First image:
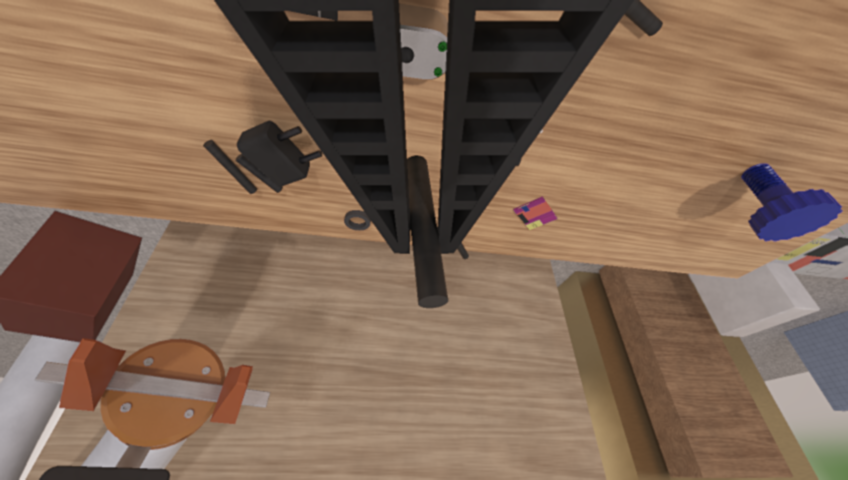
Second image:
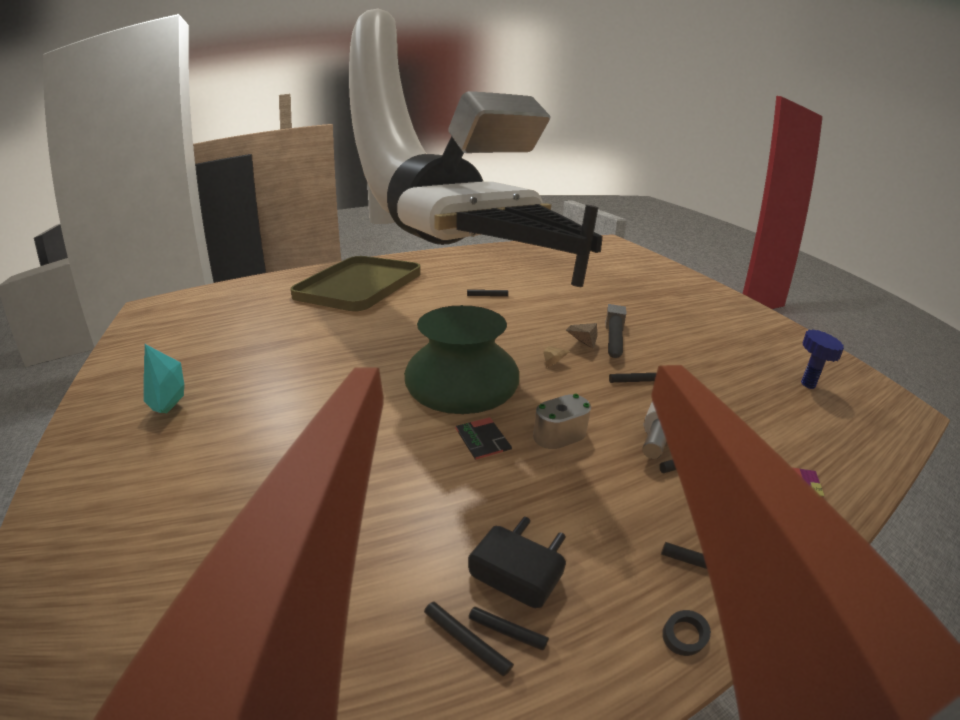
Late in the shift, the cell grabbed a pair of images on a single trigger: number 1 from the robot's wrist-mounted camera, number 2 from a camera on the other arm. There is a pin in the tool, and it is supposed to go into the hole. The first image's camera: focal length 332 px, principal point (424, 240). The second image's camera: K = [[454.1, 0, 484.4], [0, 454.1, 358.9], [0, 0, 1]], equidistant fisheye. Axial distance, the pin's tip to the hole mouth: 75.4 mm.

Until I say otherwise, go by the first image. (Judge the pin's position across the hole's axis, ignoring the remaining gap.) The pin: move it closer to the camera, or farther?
Farther

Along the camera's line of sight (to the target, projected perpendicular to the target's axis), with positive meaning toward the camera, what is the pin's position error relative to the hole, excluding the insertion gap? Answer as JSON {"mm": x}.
{"mm": 6}

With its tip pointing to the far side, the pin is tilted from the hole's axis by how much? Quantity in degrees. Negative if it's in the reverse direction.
-0.6
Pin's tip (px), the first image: (415, 164)
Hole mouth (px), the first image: (406, 55)
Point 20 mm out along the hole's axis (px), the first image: (404, 79)
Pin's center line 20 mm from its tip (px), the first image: (422, 217)
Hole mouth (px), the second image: (561, 407)
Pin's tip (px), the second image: (577, 285)
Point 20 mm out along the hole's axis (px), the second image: (565, 379)
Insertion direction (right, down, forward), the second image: [-0.03, 0.87, 0.50]
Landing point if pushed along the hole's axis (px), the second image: (562, 400)
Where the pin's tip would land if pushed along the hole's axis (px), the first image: (418, 41)
